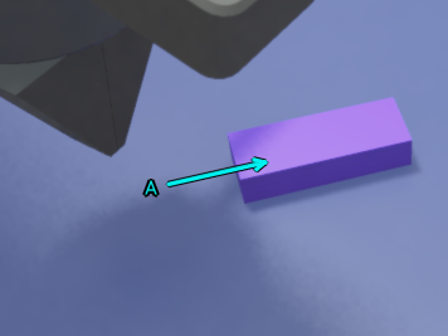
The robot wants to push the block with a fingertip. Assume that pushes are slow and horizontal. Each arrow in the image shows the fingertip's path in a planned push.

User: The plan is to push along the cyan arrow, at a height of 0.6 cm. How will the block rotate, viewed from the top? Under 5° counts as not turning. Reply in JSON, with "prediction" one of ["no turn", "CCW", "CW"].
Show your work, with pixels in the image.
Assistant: The push goes from (168, 184) to (264, 162).
In the image, it goes mostly right.
The center of mass is at (320, 149).
The push's line passes through the center of mass.
Pushing right, through the center of mass, slides it with almost no turn.
Answer: {"prediction": "no turn"}
